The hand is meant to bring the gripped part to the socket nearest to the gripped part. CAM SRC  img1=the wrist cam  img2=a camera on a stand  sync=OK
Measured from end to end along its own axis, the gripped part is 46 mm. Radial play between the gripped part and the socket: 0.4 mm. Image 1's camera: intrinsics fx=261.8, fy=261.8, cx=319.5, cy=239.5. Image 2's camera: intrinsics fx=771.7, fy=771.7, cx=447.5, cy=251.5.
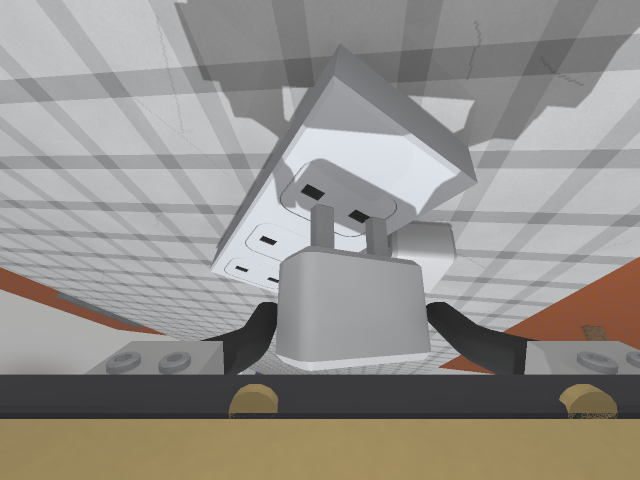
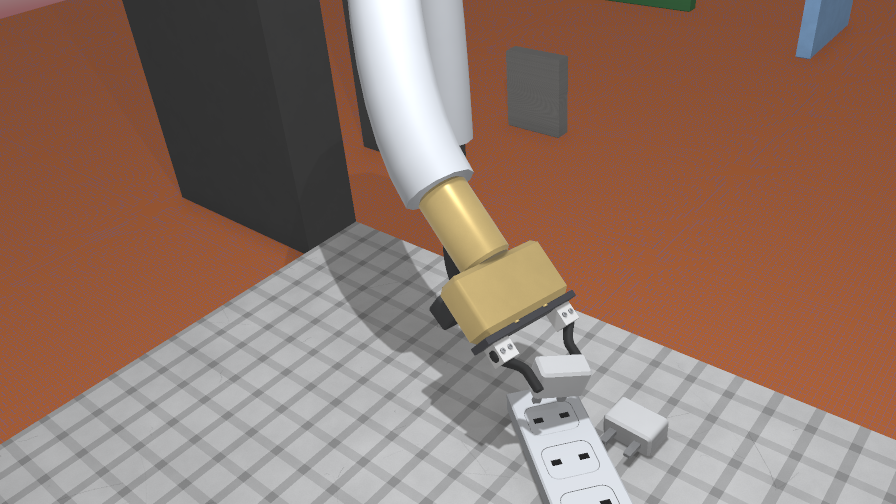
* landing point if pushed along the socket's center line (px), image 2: (548, 409)
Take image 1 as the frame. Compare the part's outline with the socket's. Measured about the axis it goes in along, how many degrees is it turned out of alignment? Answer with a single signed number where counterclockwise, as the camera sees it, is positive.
+2 degrees
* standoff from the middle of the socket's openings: 0.010 m
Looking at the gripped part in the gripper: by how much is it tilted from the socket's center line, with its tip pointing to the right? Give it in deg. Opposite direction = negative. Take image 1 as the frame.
-7
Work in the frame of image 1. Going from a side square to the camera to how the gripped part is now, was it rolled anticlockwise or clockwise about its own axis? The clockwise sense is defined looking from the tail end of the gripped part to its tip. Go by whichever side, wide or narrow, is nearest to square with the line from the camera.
clockwise
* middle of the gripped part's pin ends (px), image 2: (548, 401)
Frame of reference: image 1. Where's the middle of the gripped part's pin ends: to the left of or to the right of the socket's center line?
right
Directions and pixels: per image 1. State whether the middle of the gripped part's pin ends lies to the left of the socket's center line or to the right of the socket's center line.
right
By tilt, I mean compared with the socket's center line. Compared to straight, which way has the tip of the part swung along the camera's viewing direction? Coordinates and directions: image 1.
Toward the camera
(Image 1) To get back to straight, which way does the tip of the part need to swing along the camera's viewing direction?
Away from the camera
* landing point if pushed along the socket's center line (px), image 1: (352, 192)
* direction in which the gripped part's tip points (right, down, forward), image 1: [0.00, -0.96, 0.29]
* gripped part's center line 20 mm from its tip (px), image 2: (555, 385)
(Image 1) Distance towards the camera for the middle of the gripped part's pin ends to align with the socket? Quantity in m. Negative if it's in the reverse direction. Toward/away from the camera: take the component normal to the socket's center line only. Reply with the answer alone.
-0.008
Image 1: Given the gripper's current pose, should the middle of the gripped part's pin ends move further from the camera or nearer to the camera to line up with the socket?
further
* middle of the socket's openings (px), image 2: (551, 417)
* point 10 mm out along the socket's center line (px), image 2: (551, 408)
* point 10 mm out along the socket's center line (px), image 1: (334, 226)
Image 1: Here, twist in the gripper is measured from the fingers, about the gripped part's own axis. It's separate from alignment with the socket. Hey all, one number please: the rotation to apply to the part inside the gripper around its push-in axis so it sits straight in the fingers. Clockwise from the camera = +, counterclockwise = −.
-29°
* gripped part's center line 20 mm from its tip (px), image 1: (352, 271)
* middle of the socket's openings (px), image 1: (336, 205)
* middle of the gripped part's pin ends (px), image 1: (350, 213)
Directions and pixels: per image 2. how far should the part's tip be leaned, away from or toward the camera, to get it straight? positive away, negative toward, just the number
-5°
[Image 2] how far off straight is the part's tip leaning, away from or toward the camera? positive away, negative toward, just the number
+5°
